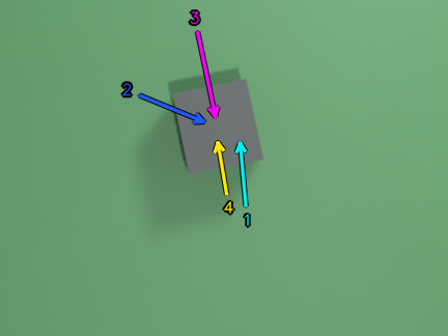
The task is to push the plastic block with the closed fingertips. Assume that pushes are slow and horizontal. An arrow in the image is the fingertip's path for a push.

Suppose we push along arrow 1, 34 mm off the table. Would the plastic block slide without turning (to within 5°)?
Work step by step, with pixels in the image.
The push goes from (245, 205) to (240, 143).
In the image, it goes mostly up.
The center of mass is at (216, 127).
The push's line passes right of the center of mass.
Pushing up, right of the center of mass, turns it counterclockwise.
Answer: No
